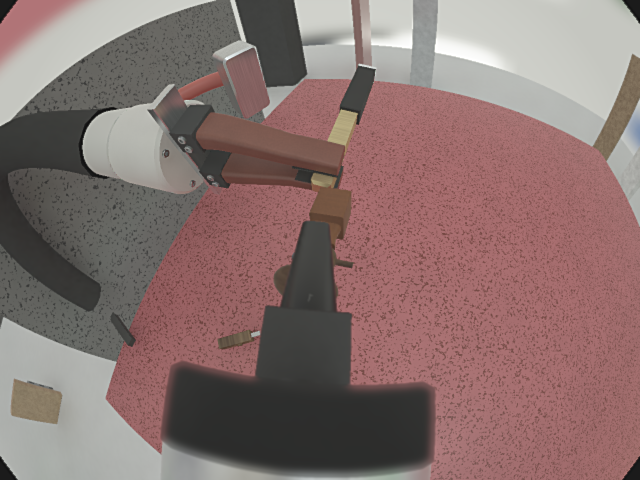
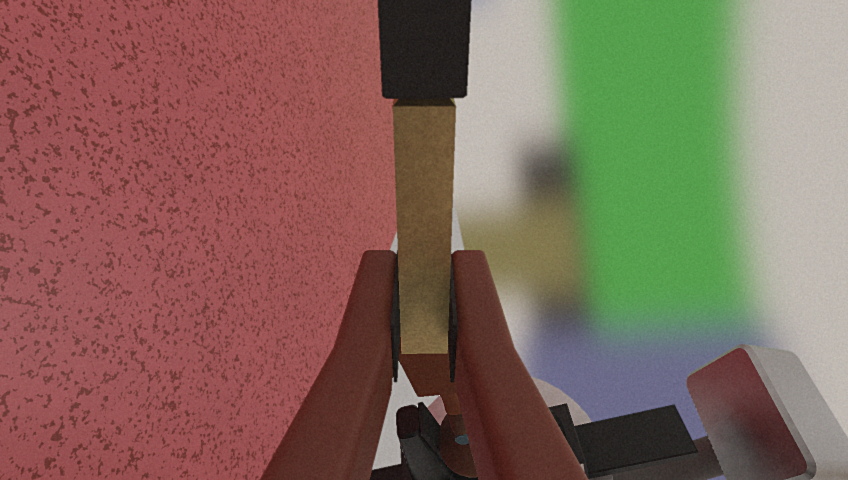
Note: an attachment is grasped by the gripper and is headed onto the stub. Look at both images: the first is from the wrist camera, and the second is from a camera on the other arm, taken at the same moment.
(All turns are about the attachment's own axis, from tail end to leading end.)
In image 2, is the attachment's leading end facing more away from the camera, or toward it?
toward

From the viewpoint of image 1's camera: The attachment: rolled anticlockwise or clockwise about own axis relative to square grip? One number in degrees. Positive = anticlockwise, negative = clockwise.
9
